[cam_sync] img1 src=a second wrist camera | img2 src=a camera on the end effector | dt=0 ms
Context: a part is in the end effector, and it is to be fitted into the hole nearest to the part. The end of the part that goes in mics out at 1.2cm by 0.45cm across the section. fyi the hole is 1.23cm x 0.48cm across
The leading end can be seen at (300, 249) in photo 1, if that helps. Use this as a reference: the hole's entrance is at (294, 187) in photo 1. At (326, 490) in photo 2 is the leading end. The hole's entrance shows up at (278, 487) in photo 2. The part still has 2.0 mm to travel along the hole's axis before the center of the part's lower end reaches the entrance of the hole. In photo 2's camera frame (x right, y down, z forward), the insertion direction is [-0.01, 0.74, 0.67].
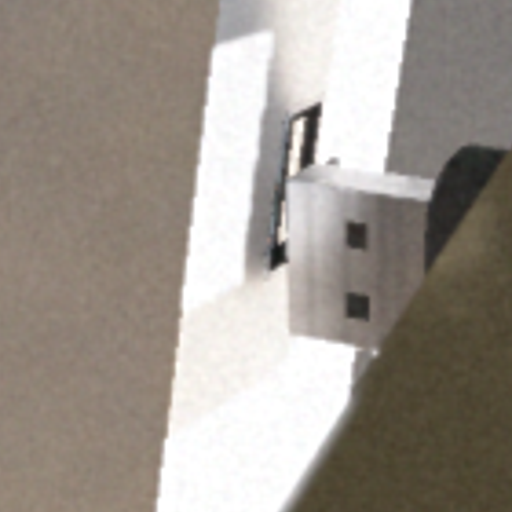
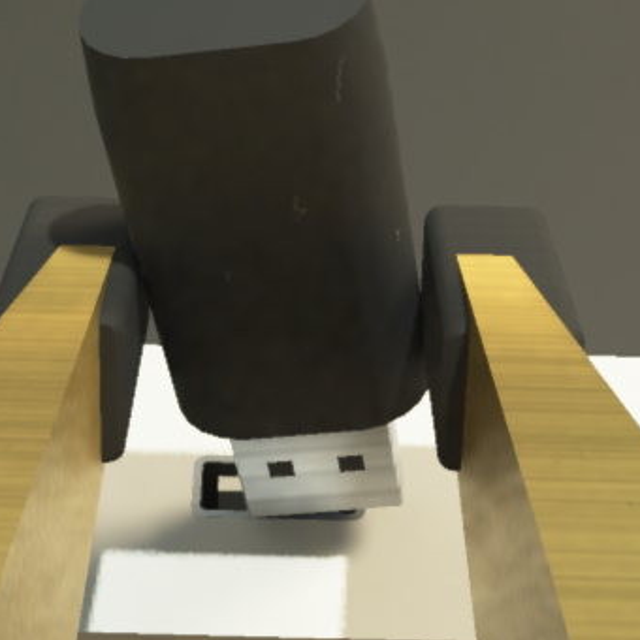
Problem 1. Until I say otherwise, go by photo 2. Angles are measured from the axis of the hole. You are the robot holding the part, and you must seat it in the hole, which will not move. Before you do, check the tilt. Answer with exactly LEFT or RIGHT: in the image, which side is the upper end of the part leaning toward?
LEFT
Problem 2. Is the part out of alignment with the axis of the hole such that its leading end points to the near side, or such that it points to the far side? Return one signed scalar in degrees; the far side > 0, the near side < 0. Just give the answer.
0
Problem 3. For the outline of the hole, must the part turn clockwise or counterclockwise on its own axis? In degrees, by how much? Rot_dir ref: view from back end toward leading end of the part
0 degrees
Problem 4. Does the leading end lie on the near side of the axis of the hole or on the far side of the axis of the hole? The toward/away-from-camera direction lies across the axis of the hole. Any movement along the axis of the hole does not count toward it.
Near side
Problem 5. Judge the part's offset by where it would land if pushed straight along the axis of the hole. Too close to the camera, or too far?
Too close.
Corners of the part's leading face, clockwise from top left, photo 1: (283, 178), (314, 161), (316, 316), (286, 337)
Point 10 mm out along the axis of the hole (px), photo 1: (417, 228)
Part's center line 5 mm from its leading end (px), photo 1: (362, 259)
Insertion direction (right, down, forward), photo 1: [-0.91, -0.29, 0.29]
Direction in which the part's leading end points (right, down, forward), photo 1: [-0.93, -0.14, 0.34]
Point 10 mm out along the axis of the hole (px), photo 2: (280, 404)
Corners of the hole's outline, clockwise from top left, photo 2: (202, 461), (356, 465), (357, 514), (199, 510)
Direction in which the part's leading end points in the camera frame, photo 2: [0.16, 0.74, 0.66]
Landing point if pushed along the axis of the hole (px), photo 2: (325, 506)
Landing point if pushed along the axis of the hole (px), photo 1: (276, 240)
